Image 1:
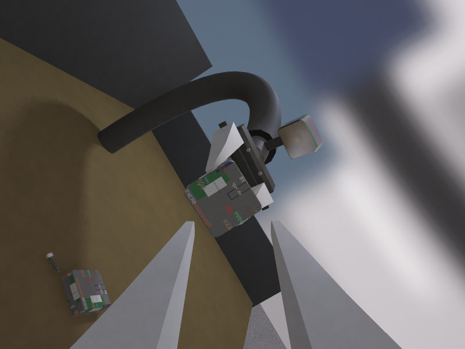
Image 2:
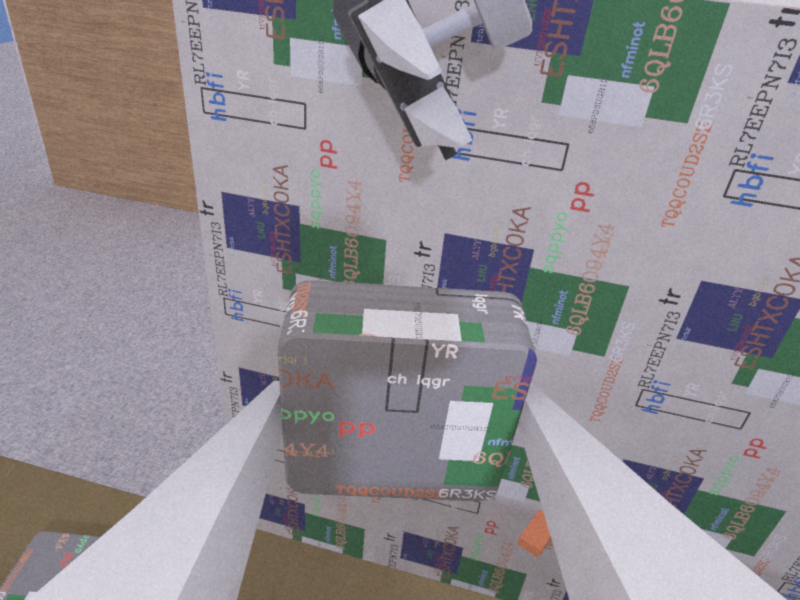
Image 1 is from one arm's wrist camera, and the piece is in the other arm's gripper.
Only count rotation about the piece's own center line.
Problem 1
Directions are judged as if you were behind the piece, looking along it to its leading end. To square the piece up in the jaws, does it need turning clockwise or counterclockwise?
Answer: Counterclockwise

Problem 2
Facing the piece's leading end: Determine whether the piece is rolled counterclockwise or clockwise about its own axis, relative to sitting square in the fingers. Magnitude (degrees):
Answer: Counterclockwise, 5°

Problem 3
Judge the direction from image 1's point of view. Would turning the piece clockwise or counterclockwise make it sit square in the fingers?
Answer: Clockwise

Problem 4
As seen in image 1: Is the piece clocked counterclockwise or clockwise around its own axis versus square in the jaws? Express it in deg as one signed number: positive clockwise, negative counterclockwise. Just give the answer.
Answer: -5

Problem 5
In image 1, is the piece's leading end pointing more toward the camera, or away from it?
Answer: Toward
